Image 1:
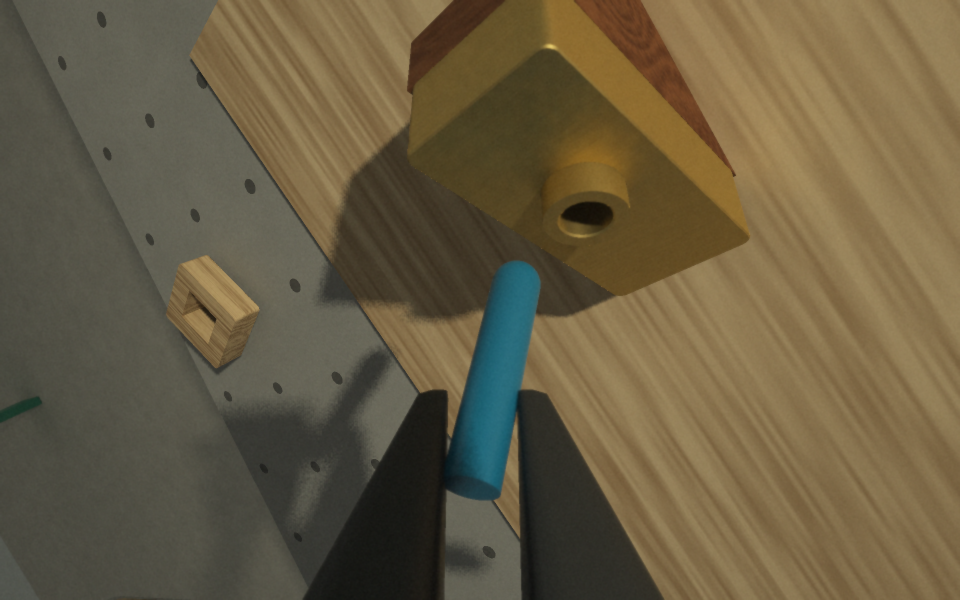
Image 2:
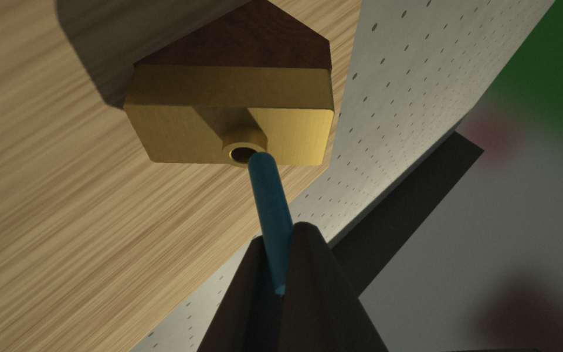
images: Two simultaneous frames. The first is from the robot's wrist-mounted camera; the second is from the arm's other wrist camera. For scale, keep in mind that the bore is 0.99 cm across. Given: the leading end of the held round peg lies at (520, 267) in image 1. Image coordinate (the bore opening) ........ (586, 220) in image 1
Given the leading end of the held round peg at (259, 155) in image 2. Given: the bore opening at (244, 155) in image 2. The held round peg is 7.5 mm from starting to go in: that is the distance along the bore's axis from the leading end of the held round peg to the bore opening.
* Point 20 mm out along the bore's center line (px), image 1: (597, 314)
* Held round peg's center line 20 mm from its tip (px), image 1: (499, 357)
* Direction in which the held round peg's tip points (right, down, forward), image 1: [0.21, -0.78, 0.59]
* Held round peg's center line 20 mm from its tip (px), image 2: (272, 209)
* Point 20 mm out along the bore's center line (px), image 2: (241, 207)
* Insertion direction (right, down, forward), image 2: [0.00, -0.86, 0.51]
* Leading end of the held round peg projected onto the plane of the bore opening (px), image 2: (260, 135)
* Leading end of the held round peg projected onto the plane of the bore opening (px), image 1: (518, 234)

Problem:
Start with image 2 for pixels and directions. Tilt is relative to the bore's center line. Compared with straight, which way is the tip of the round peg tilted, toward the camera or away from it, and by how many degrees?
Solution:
Away from the camera, 5°

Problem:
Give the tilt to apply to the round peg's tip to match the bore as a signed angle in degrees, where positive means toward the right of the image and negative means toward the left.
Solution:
+13°

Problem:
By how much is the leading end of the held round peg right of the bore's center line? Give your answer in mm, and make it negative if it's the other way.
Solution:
4.8

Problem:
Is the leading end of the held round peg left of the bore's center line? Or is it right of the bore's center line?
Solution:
Right

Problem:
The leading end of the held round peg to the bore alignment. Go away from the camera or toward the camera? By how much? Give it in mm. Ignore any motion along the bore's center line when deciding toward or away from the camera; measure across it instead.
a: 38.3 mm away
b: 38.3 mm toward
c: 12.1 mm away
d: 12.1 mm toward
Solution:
c
